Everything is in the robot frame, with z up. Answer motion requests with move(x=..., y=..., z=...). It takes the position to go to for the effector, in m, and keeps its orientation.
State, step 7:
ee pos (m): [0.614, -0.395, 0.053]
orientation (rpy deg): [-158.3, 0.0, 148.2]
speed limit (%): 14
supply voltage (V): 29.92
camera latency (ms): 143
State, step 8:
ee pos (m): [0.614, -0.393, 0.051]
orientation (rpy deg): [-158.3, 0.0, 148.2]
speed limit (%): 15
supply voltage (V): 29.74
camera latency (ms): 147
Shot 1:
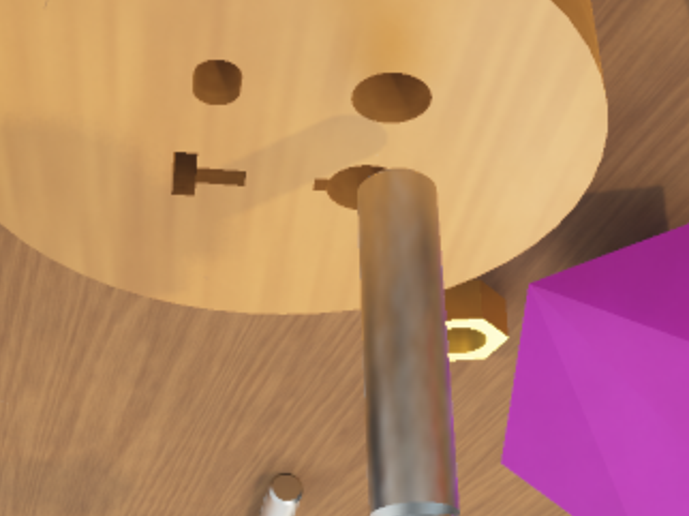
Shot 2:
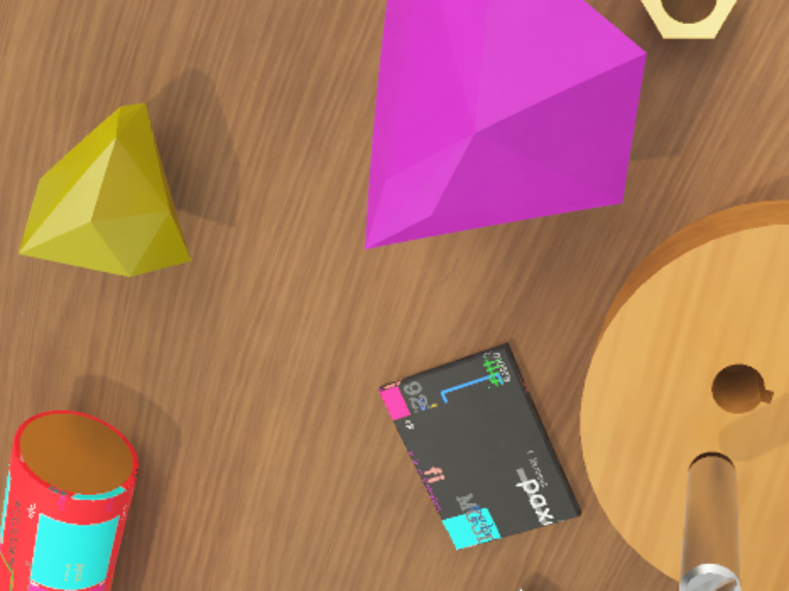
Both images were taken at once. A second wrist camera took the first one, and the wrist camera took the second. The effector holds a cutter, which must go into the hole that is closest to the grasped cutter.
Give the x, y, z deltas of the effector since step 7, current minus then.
[0.000, 0.002, -0.002]
